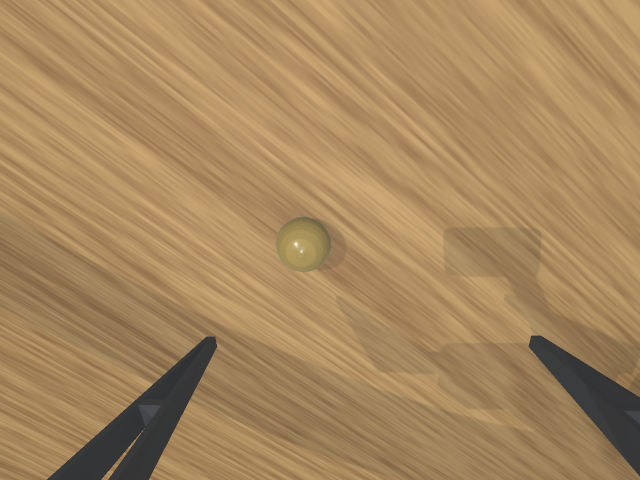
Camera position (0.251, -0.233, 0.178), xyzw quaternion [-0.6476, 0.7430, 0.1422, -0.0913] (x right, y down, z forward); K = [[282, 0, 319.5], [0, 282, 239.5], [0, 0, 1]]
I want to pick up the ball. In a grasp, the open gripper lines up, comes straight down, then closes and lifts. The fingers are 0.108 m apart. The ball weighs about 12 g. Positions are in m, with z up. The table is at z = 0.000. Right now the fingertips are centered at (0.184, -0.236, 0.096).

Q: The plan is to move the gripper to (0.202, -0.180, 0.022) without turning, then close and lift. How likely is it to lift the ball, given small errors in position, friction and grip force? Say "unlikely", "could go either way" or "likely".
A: could go either way

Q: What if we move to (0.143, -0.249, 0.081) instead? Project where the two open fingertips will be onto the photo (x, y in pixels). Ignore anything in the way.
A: (282, 392) and (532, 394)

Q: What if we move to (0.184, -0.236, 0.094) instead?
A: (218, 337) and (525, 337)

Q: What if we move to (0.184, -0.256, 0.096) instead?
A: (270, 336) and (593, 335)

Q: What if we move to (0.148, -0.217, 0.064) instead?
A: (224, 359) and (439, 360)

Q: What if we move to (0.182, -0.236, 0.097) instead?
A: (217, 349) and (530, 349)

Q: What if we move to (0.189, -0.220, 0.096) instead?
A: (171, 333) and (483, 332)

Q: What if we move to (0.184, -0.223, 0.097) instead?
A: (181, 345) and (490, 345)
